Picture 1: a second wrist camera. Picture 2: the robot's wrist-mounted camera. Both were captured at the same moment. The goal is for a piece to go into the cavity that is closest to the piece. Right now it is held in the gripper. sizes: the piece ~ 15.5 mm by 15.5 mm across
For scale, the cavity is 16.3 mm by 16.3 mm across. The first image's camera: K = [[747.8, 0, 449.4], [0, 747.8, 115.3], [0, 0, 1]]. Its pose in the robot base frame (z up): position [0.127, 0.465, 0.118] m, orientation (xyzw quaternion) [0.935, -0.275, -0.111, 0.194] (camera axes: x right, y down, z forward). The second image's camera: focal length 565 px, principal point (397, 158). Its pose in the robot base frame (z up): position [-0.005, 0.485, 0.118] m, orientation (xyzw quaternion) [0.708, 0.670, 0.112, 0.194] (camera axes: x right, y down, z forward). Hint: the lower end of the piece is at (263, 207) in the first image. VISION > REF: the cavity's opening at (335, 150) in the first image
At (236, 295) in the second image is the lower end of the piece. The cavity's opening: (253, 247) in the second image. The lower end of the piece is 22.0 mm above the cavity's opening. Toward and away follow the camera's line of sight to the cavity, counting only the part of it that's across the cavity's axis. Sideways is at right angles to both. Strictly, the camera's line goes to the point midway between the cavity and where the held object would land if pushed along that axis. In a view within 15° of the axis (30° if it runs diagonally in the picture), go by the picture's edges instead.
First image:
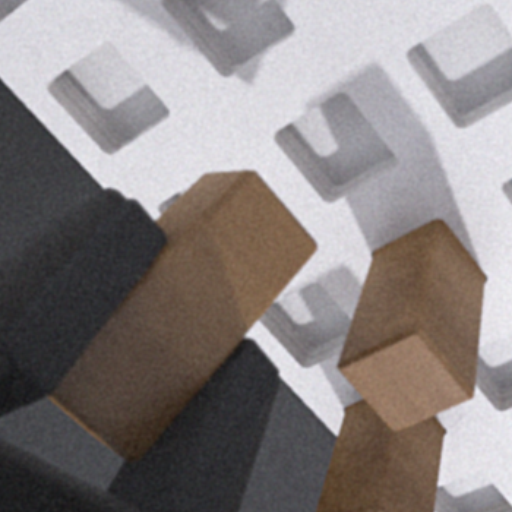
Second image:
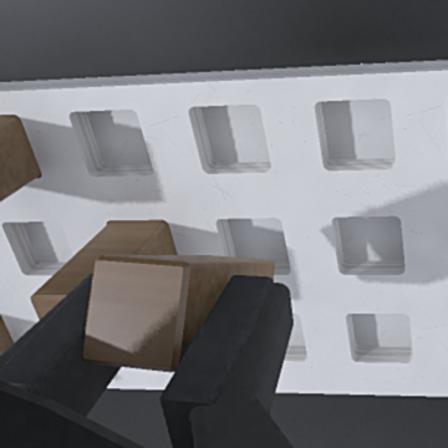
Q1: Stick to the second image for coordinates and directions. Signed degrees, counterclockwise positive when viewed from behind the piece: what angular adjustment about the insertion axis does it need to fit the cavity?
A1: +4
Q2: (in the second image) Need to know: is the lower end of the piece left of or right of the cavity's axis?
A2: Right
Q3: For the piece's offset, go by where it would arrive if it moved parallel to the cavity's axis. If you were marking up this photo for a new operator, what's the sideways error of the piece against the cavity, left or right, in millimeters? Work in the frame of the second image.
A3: Right, 2.0 mm
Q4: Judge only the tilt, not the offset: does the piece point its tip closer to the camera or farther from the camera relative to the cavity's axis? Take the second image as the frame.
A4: Farther
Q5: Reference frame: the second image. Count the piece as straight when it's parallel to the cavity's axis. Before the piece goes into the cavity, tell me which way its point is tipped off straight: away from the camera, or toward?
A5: Away
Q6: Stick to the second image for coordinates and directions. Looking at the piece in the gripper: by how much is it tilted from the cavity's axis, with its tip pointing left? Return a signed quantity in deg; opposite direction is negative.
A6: -21
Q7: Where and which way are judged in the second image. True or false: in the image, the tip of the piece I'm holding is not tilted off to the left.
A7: True
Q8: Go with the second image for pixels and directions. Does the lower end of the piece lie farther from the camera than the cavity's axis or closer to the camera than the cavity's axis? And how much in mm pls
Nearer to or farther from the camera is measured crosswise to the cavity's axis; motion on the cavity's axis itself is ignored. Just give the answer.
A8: 5.1 mm closer
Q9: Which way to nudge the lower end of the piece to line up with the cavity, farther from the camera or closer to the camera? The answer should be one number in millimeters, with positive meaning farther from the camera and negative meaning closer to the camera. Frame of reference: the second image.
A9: +5.1
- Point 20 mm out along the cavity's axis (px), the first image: (302, 213)
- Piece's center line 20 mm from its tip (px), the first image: (158, 317)
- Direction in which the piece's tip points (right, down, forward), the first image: [0.53, -0.64, 0.55]
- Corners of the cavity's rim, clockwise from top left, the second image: (214, 218), (281, 217), (291, 275), (228, 275)
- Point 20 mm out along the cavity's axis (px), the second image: (222, 301)
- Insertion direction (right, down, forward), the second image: [0.10, -0.42, 0.90]
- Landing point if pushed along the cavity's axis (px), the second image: (269, 236)
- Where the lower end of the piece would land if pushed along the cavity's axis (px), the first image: (305, 137)
